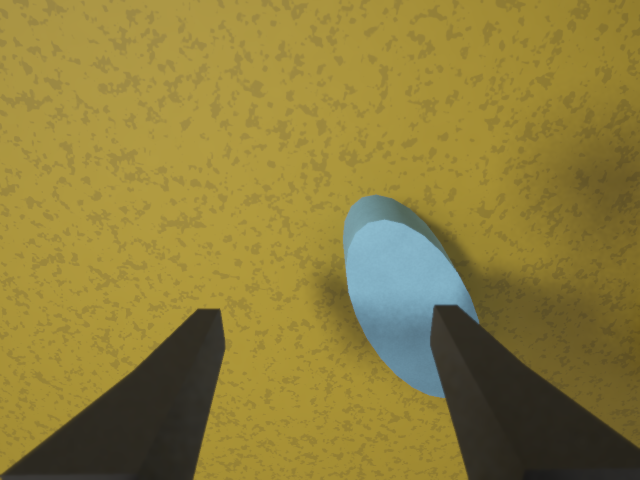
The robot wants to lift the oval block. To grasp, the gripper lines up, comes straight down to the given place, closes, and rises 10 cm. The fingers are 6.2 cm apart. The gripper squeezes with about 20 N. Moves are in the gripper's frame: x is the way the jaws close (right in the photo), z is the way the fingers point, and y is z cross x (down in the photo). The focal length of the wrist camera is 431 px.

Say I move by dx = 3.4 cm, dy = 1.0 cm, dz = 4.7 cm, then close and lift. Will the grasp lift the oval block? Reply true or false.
true

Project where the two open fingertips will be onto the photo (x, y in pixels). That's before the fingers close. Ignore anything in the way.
[333, 274] and [486, 272]

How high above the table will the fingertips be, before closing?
1.5 cm
